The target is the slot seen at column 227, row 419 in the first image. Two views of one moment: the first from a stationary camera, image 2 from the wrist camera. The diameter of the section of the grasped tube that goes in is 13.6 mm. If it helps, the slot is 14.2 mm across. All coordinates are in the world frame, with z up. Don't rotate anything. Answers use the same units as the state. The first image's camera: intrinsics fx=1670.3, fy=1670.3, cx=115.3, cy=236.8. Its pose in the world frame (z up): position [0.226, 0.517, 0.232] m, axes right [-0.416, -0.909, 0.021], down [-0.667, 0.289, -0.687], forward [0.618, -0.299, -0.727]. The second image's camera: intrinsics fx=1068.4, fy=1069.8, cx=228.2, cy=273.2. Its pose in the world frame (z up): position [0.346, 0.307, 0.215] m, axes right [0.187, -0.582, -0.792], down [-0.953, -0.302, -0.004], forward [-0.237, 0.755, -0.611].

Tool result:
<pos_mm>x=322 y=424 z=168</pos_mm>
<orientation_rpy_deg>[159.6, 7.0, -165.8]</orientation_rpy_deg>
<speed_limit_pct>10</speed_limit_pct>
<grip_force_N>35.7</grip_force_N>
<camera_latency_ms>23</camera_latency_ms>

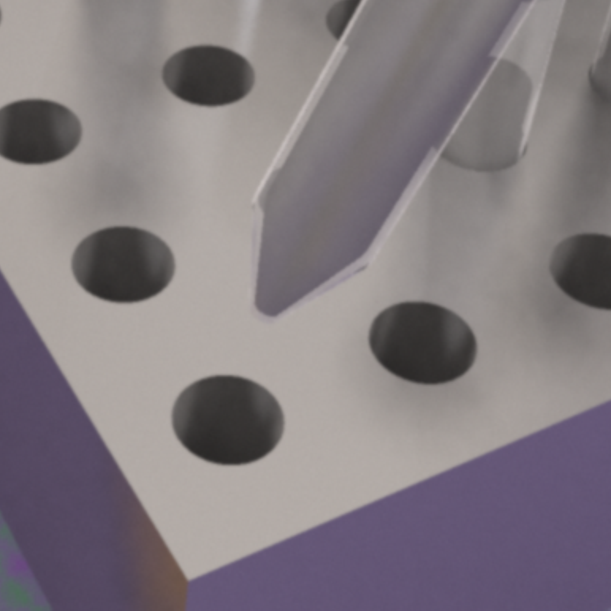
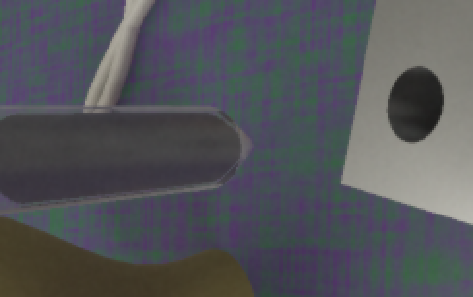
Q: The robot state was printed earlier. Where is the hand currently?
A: x=322 y=424 z=168
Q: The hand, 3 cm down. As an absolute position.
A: x=322 y=424 z=138
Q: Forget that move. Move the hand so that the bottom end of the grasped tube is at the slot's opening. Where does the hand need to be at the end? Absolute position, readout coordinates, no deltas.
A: x=334 y=420 z=133
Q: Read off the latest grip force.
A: 35.7 N
